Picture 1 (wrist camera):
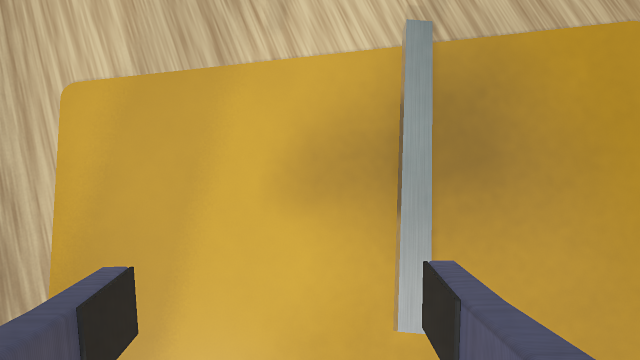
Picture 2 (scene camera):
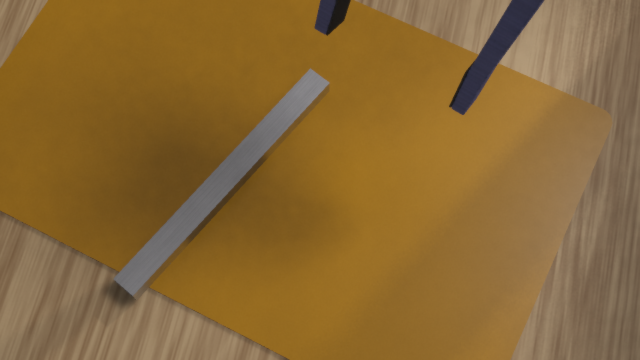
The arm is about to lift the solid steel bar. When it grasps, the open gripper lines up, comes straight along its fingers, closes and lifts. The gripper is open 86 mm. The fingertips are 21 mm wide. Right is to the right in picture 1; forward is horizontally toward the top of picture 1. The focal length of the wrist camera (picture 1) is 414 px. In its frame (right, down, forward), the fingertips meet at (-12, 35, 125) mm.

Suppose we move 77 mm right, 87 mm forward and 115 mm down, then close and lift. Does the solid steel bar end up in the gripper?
Yes.

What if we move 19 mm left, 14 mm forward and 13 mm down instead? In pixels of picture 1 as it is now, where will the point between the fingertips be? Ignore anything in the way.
(228, 254)

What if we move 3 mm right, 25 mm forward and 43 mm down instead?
(298, 239)

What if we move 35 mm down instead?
(287, 300)

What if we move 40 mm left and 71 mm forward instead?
(171, 89)

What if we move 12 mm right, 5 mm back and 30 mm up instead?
(323, 315)

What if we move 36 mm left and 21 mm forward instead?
(167, 229)

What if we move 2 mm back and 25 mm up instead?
(272, 303)

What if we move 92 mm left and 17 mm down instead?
(11, 299)
